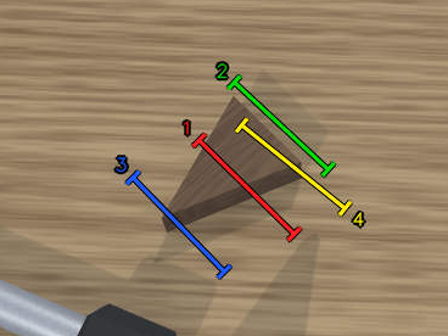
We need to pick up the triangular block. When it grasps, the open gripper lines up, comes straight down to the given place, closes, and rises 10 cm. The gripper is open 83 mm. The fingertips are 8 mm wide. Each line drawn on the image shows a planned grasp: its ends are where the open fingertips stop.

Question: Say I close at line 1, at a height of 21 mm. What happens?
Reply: It's held firmly, and lifts cleanly.
